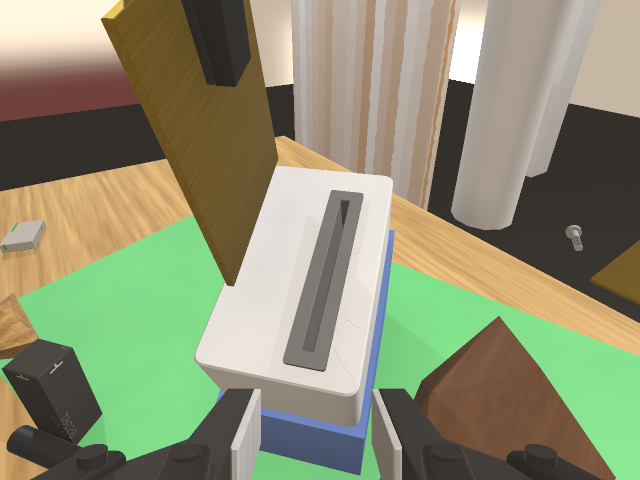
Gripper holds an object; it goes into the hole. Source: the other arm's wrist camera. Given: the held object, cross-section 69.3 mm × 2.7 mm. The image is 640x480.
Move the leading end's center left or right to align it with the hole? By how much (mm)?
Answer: Right, 24.0 mm

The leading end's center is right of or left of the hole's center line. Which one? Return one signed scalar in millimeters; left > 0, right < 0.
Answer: +24.0

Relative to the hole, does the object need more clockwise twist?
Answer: Yes.

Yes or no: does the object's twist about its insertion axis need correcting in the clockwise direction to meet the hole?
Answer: Yes

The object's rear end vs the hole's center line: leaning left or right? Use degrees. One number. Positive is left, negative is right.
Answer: -1.5

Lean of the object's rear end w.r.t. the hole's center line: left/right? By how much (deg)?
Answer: Right, 1.5°

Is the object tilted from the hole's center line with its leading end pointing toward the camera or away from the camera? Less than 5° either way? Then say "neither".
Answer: neither

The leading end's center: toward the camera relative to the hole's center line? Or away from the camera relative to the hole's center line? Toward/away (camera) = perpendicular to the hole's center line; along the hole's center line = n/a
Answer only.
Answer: Away

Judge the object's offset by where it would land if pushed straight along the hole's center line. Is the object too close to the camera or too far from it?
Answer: Too far
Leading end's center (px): (255,214)
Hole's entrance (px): (328,265)
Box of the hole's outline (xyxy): [301, 199, 349, 351]
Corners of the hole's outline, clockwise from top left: (340,199), (349,200), (312,351), (301,349)
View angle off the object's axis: 41.9°
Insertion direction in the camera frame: [0.09, 0.60, 0.79]
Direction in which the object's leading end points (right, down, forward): [0.06, 0.60, 0.80]
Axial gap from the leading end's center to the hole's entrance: 7.4 mm
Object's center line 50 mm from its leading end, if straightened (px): (223,113)
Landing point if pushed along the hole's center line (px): (259,226)
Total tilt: 1.6°
